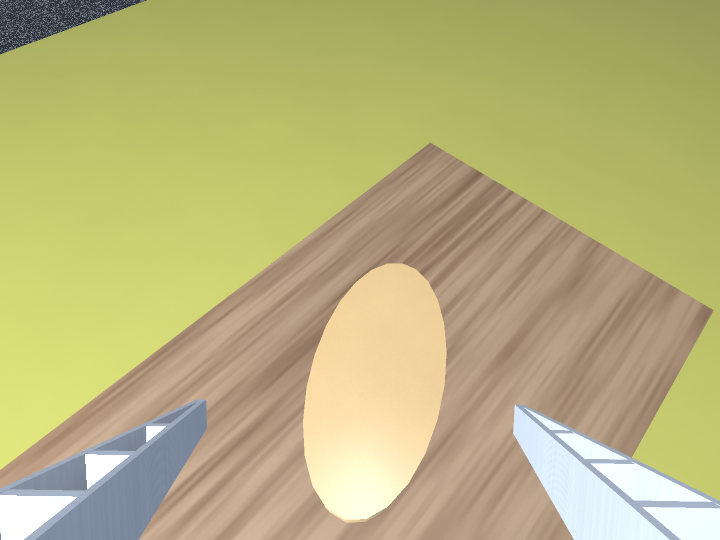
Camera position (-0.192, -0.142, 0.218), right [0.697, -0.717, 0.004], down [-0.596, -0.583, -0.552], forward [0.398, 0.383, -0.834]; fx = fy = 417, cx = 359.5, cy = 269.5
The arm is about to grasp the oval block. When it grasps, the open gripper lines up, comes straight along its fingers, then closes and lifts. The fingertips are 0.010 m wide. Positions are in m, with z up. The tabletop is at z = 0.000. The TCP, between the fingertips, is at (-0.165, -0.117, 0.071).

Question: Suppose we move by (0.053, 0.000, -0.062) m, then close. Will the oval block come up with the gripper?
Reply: No.

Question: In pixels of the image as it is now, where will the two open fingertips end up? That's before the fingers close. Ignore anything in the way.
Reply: (329, 370) and (533, 374)

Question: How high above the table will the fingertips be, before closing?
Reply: 0.010 m
